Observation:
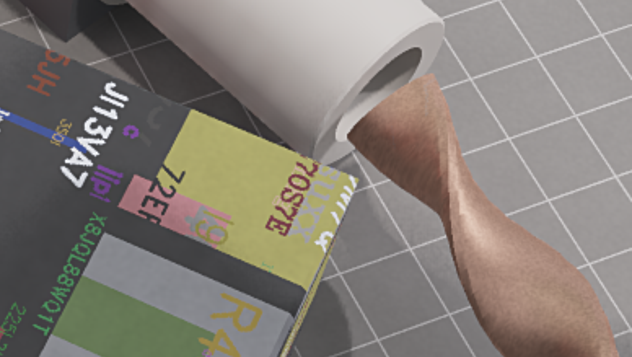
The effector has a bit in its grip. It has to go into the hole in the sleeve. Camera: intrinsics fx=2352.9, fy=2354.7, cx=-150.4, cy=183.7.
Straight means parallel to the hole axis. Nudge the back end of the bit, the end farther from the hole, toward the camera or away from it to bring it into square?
Away from it

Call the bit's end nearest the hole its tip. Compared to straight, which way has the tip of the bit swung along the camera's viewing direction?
Away from the camera

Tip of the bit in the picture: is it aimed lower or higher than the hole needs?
higher

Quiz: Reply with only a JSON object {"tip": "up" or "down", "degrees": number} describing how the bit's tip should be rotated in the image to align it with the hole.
{"tip": "down", "degrees": 12}

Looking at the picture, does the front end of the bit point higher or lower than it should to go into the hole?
higher

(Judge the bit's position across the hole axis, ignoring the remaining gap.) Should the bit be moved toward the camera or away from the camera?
away from the camera

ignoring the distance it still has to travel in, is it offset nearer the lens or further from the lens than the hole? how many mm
nearer the lens, 5 mm
